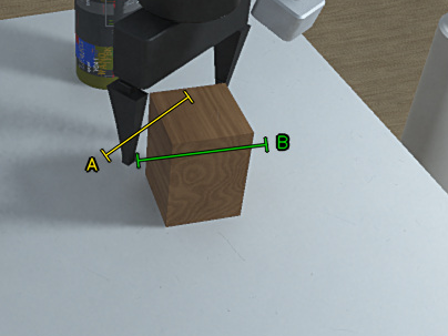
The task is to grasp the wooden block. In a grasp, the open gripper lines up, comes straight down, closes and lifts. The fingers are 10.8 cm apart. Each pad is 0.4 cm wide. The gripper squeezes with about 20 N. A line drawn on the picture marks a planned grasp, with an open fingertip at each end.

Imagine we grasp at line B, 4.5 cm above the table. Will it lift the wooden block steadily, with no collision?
Yes.
